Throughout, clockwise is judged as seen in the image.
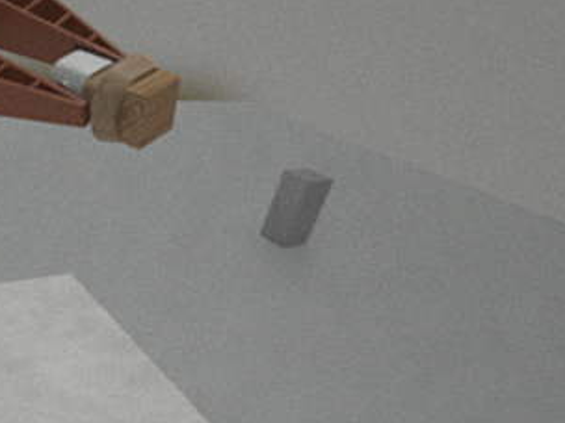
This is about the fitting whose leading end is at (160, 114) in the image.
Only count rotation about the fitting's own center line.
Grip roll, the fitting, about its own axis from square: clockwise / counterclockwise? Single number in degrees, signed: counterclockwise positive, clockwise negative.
-11
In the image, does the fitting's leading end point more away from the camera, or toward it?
Toward
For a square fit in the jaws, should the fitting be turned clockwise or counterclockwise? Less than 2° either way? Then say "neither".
Counterclockwise
